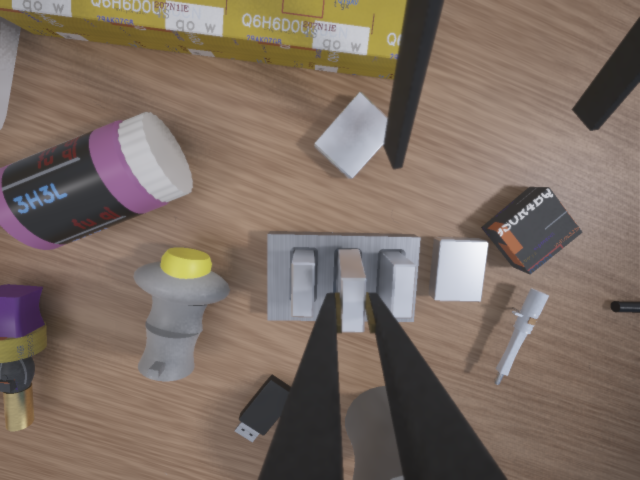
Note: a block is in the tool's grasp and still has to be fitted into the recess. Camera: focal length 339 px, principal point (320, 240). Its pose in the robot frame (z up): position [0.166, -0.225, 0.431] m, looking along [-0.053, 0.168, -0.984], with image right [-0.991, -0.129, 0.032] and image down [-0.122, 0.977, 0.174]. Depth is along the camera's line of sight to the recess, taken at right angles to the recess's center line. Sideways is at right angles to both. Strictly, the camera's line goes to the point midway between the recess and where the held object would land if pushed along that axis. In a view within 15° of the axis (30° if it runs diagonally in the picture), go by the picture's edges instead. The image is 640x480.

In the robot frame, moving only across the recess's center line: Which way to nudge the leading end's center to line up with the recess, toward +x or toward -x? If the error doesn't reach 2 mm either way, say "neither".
neither
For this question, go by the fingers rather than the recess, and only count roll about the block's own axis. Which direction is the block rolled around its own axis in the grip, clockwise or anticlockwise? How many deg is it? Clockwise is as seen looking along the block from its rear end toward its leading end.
0 degrees
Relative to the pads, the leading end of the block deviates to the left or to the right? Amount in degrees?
0 degrees
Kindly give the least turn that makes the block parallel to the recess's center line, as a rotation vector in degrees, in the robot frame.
[10, -2, 0]
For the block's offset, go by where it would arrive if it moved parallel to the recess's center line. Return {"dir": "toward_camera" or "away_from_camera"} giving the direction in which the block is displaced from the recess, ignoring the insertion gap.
{"dir": "toward_camera"}
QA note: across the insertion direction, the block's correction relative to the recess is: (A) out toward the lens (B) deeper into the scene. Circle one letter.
B
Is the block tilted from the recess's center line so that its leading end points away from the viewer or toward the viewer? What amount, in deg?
8 degrees toward
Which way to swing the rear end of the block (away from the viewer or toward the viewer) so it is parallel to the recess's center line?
Toward
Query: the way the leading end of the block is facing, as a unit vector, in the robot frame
[-0.03, -0.17, -0.98]
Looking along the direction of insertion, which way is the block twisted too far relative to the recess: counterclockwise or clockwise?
counterclockwise
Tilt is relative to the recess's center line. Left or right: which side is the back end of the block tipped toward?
Left
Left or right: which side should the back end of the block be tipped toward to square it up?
Right
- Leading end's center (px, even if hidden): (348, 272)
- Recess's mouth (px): (347, 276)
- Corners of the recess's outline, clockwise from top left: (337, 251), (358, 251), (356, 300), (335, 299)
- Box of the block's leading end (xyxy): [339, 249, 357, 293]
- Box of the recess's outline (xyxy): [335, 251, 358, 300]
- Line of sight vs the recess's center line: 17 degrees
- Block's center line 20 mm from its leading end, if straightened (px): (352, 282)
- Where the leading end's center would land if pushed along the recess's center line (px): (347, 269)
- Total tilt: 10 degrees
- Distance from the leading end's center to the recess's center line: 3.8 mm
